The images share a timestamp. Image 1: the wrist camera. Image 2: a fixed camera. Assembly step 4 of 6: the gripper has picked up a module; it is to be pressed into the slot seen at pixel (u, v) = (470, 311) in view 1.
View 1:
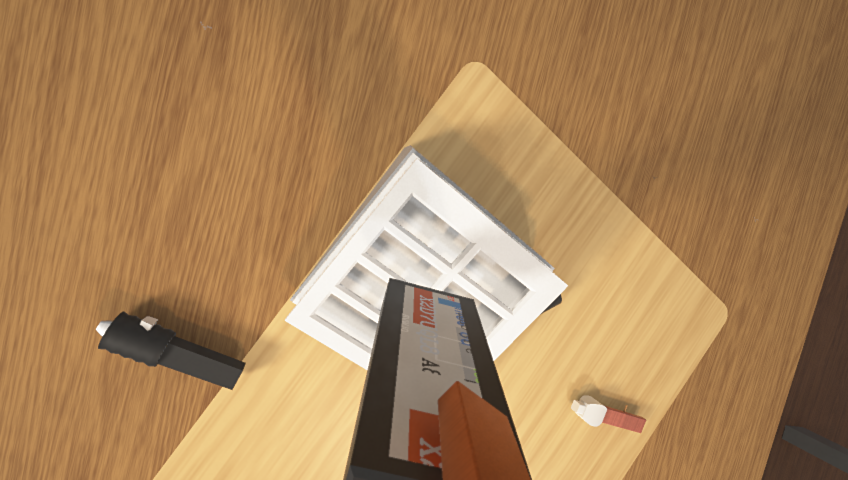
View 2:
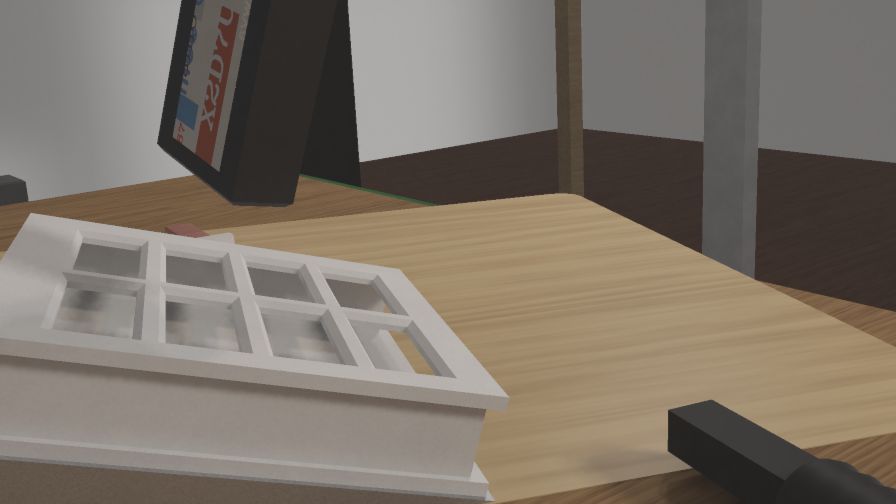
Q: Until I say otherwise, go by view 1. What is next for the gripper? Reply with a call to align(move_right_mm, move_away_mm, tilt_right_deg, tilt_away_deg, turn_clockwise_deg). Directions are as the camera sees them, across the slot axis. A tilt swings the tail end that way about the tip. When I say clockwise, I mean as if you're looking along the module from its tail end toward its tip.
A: align(17.7, 29.9, 4, 6, 24)
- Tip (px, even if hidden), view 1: (427,302)
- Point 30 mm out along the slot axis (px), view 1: (485,345)
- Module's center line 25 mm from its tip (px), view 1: (428,330)
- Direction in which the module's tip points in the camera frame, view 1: [-0.01, -0.26, 0.96]
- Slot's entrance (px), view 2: (197,265)
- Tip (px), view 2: (221,177)
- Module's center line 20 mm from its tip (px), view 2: (238,87)
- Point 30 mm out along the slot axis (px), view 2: (217,148)
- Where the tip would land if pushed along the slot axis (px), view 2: (199,304)
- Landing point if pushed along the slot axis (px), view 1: (420,274)
